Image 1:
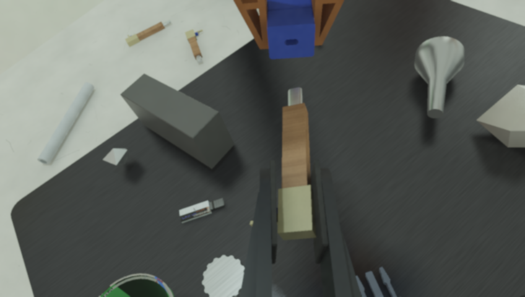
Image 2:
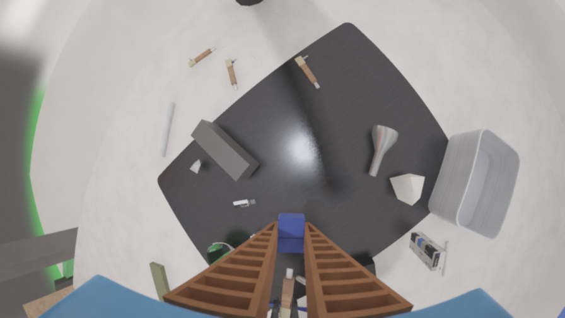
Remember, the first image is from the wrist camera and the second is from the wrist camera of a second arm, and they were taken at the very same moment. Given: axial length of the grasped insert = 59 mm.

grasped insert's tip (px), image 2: [290, 268]
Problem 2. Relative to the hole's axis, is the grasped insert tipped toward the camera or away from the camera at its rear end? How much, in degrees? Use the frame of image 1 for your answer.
away, 2 deg
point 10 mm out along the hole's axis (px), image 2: [289, 259]
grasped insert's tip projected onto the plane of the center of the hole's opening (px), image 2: [291, 245]
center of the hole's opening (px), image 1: [291, 42]
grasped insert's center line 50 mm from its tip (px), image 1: [296, 206]
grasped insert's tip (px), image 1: [295, 90]
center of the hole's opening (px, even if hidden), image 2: [290, 248]
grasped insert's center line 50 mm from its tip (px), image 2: [285, 310]
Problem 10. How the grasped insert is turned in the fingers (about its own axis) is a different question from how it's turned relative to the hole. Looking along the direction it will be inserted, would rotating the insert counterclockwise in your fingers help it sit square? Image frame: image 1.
No
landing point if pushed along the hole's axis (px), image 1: [292, 55]
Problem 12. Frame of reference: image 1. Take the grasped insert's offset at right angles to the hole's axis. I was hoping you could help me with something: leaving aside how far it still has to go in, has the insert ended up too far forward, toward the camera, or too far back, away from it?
back
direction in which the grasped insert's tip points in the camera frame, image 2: [0.06, -1.00, -0.02]
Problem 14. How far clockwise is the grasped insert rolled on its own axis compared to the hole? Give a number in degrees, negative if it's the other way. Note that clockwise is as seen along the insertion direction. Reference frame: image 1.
-14
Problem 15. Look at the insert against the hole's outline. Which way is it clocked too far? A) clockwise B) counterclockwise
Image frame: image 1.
B
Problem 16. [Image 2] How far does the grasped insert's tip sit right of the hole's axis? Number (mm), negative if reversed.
0.4
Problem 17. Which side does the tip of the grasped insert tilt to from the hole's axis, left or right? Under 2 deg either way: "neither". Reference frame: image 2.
right
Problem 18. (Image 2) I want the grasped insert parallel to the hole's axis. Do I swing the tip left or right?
left
